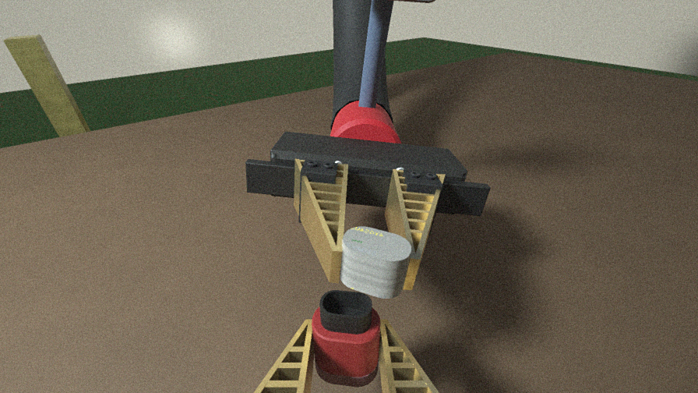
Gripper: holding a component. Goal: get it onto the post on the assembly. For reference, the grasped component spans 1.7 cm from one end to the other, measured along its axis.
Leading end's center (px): [371, 279]
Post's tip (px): [345, 303]
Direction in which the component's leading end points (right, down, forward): [-0.07, 0.88, 0.48]
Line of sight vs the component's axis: 48 degrees
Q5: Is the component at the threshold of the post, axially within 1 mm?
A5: No
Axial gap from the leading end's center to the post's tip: 10.3 mm
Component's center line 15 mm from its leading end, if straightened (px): [372, 246]
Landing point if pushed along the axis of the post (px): [370, 299]
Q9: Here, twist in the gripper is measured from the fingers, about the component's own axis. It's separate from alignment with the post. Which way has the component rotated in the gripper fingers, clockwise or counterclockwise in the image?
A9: Clockwise
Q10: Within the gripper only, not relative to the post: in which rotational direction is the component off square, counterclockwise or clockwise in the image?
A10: Clockwise
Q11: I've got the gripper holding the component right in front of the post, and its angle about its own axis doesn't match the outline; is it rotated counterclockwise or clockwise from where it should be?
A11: It's rotated 12° clockwise from where it should be.
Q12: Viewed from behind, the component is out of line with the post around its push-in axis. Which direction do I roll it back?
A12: Counterclockwise
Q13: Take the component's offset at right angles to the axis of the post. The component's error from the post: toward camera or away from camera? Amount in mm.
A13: Away from camera, 2.3 mm.
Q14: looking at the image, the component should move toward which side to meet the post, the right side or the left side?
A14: the left side
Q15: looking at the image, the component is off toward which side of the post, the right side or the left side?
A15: the right side
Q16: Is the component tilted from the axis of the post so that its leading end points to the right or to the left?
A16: Left
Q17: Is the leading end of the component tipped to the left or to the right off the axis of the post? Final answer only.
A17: Left
